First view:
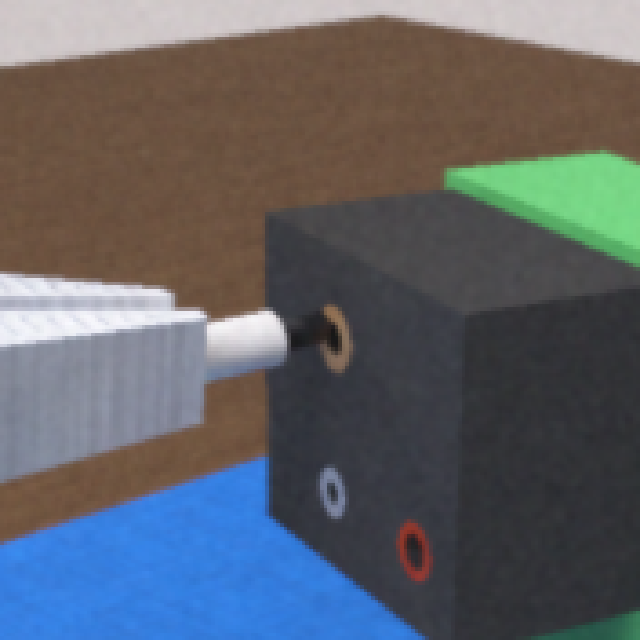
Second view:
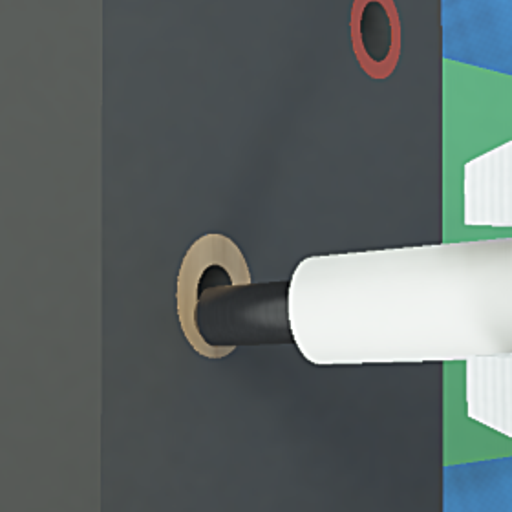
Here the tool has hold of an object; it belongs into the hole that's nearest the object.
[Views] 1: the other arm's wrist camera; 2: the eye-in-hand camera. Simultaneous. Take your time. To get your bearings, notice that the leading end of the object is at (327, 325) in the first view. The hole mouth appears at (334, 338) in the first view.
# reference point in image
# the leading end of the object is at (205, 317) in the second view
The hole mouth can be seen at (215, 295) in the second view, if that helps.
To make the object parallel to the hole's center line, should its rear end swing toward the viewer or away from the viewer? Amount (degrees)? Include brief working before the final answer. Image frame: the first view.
If it were straight, the object would be seen about 63° from end-on
It's seen about 60° from end-on
Its rear end leans 63 - 60 = 3° toward the viewer, so its tip points away from the viewer
=> 3° away
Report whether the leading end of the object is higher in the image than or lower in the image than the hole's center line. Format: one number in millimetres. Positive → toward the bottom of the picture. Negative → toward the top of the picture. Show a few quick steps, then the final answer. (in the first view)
Tip at (327, 325), hole at (334, 338)
Gap along the axis ≈ 0.3 mm
Pushed straight in, it lands at (328, 325)
Its miss has a component of 14.1 px toward the top of the picture
Scale that way ≈ 5.85 px/mm
Offset = 14.1 / 5.85 = 2.4 mm
=> -2.4
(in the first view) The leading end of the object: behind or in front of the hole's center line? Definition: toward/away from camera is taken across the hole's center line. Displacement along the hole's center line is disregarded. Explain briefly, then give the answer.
The first view: tip at (327, 325), hole at (334, 338)
The second view: tip at (205, 317), hole at (215, 295)
Let g be the gap along the axis, d the offset away from the first view's camera, and s the offset downward in the first view
s ≈ -2.4 mm
In the first view it looks 0.8 mm out along the axis: 0.89 g + 0.46 d = 0.8
In the second view it looks 2.0 mm across the axis (down is positive): 0.94 d - 0.34 s = 2.0
Solving: g = 0.2 mm, d = 1.3 mm
=> behind
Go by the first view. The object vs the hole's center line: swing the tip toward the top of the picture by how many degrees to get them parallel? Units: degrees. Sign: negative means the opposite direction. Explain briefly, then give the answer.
Tip at (327, 325)
20 mm back along its center line: (227, 348)
If it were straight, that would be at (223, 341)
The difference has a component of 7.3 px toward the bottom of the picture
At about 6.03 px/mm, that's 7.3 / 6.03 = 1.2 mm
Its rear end leans asin(1.2 / 20) = 3° that way, so its tip points toward the top of the picture
=> -3
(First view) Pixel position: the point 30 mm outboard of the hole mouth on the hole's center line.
(175, 364)
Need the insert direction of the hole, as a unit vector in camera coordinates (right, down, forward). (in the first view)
[0.86, -0.21, 0.46]
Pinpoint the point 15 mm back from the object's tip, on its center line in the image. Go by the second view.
(362, 307)
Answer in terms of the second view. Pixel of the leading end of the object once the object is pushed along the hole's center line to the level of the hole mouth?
(203, 317)
